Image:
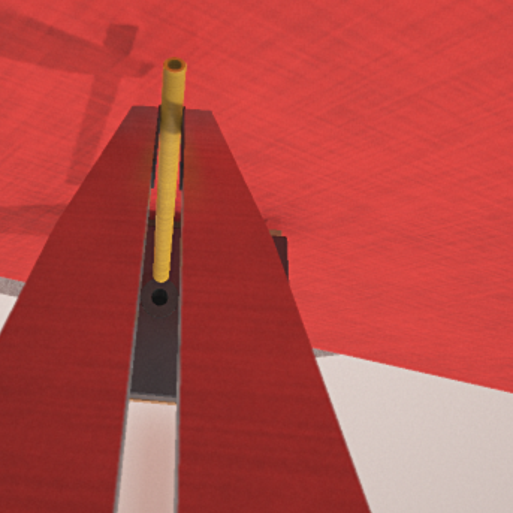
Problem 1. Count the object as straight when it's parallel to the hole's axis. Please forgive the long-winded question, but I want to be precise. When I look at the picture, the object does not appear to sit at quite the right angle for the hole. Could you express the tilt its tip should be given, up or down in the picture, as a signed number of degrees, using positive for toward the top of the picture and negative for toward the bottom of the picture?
+13°
